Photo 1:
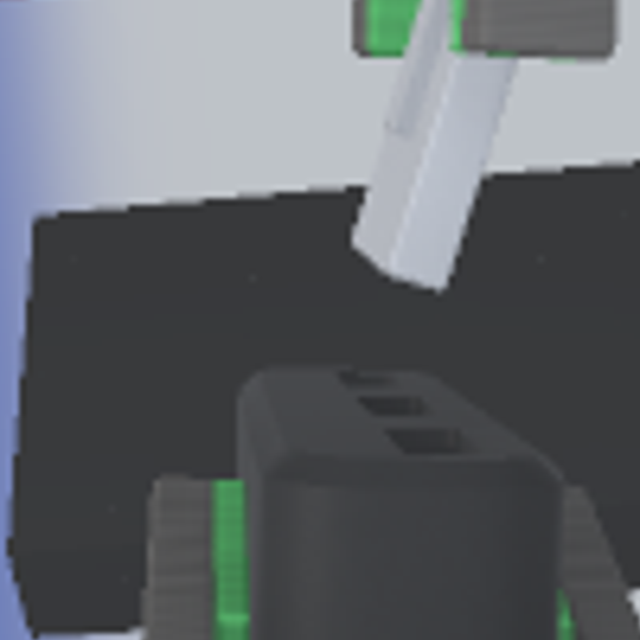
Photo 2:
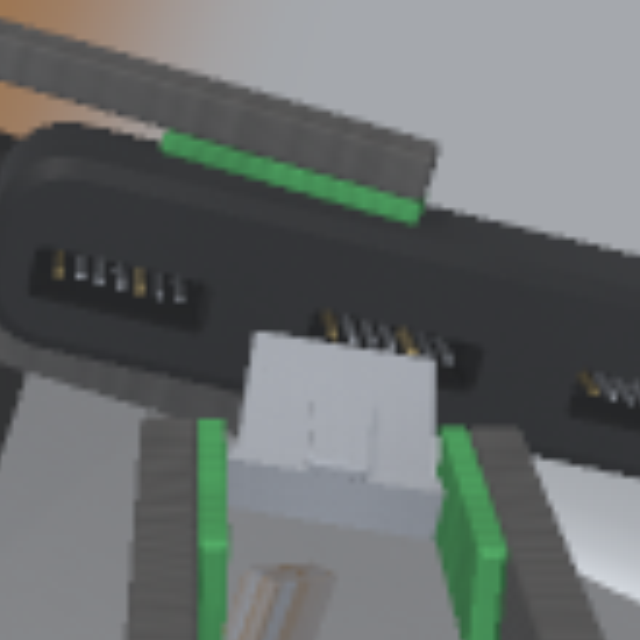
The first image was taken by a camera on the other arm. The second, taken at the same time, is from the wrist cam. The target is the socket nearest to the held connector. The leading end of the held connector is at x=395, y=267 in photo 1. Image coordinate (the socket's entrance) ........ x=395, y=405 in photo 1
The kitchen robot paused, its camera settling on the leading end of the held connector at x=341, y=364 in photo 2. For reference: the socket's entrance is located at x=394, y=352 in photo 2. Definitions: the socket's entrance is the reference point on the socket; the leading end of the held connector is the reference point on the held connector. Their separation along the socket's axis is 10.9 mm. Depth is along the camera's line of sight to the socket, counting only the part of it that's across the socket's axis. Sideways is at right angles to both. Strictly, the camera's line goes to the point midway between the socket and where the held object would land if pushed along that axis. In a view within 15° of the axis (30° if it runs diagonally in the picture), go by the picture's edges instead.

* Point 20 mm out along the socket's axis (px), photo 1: x=402, y=147
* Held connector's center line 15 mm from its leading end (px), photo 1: x=455, y=75
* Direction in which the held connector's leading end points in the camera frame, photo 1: [-0.30, 0.95, 0.08]
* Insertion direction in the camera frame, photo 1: [-0.03, 1.00, 0.00]
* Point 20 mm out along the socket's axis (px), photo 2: x=425, y=423
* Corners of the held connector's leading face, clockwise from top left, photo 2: x=255, y=328, x=436, y=358, x=427, y=398, x=248, y=369
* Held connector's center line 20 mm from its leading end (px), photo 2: x=331, y=490
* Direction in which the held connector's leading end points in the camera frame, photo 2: [0.10, -0.47, 0.88]
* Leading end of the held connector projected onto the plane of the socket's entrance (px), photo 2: x=329, y=328
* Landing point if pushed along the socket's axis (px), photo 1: x=390, y=412

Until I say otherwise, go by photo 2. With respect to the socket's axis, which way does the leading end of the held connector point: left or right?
Right

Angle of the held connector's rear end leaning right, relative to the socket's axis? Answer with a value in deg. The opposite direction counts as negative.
-13

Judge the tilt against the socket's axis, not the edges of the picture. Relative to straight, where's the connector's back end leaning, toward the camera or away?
It's leaning away from the camera.

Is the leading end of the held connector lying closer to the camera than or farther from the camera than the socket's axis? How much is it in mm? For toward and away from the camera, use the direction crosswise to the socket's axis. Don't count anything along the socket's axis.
Closer, 5 mm

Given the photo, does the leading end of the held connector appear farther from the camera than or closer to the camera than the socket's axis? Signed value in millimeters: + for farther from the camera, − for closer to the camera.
-5

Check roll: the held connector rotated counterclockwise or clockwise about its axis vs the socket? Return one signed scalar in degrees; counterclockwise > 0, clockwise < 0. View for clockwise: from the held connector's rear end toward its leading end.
6

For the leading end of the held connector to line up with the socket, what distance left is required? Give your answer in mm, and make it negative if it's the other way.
-5

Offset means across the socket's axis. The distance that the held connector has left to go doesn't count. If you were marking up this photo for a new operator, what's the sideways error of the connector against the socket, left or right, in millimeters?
Left, 5 mm

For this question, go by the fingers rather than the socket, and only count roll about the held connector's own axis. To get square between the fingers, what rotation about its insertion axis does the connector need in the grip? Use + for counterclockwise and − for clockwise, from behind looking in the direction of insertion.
6°

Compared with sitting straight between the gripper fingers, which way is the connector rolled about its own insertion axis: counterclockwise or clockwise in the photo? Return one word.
clockwise

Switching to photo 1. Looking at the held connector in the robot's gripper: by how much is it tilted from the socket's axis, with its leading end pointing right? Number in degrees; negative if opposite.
-16

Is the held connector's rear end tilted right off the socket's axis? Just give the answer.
Yes

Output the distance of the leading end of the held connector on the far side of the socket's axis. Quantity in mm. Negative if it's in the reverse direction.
-7

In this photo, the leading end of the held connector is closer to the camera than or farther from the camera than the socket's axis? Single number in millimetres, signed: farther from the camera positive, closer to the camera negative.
-7
